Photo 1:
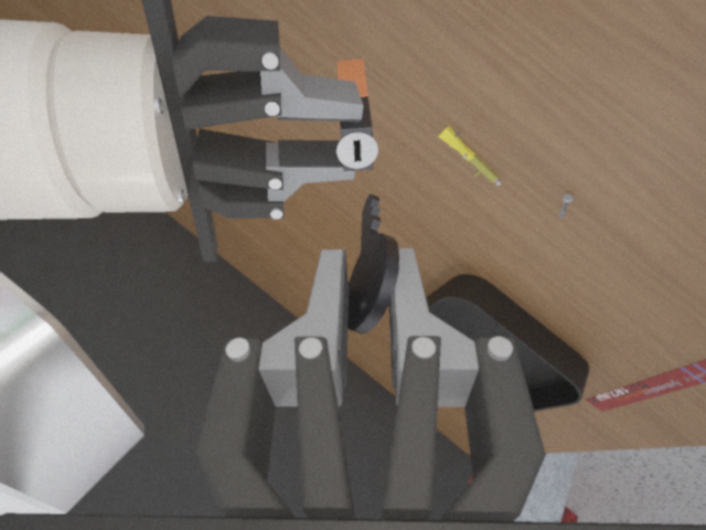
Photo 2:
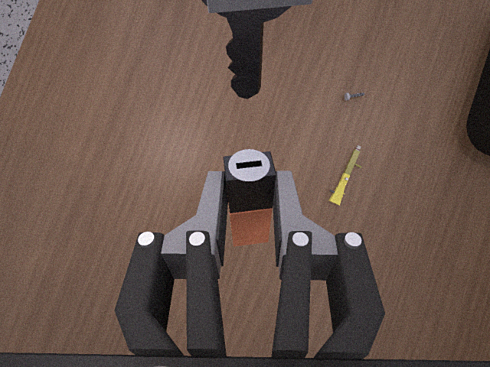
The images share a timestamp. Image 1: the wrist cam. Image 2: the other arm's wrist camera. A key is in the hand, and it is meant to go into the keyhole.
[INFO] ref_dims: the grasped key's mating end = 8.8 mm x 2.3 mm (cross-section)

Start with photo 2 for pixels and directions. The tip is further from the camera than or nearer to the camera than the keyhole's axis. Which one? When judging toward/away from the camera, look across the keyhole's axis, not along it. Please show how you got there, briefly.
Photo 2: tip at (244, 95), keyhole at (249, 164)
Photo 1: tip at (371, 197), keyhole at (357, 151)
Let g be the gap along the axis, d the offset away from photo 2's camera, and s the offset to the right in photo 2
s ≈ -1.2 mm
In photo 2 it looks 19.7 mm out along the axis: 0.64 g + 0.77 d + 0.01 s = 19.7
In photo 1 it looks 3.1 mm across the axis (right is positive): 0.99 d - 0.17 s = 3.1
Solving: g = 27.3 mm, d = 2.9 mm
=> Further

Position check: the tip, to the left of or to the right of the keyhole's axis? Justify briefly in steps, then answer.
Tip at (244, 95), keyhole at (249, 164)
Gap along the axis ≈ 27.4 mm
Pushed straight in, it lands at (245, 158)
Its miss has a component of 3.3 px to the left
Scale that way ≈ 2.79 px/mm
Offset = 3.3 / 2.79 = 1.2 mm
=> Left

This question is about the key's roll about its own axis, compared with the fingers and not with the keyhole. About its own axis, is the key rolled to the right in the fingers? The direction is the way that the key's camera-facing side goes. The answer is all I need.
No

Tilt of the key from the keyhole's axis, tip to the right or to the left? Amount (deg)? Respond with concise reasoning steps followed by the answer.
Tip at (244, 95)
20 mm back along its center line: (243, 26)
If it were straight, that would be at (243, 22)
The difference has a component of 0.2 px to the right
At about 4.41 px/mm, that's 0.2 / 4.41 = 0.0 mm
Its back end leans asin(0.0 / 20) = 0° that way
=> 0°

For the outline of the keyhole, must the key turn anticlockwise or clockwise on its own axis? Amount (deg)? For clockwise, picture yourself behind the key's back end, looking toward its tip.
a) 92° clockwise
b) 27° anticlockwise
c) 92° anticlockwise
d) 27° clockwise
b

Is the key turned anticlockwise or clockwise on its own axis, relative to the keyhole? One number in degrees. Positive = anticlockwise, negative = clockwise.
-27

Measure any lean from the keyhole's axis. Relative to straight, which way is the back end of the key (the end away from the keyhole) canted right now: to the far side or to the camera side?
Camera side

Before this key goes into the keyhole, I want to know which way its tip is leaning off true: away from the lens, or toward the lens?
Away from the lens
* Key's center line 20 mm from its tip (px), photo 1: (370, 242)
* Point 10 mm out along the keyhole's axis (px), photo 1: (358, 167)
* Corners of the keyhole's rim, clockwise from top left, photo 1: (352, 140), (360, 139), (361, 161), (354, 162)
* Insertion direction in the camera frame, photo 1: [-0.04, -0.75, 0.66]
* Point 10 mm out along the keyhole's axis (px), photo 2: (249, 145)
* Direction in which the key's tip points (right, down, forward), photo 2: [0.01, 0.52, 0.86]
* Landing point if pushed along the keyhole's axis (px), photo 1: (365, 148)

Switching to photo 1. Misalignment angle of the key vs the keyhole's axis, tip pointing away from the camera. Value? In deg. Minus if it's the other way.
1
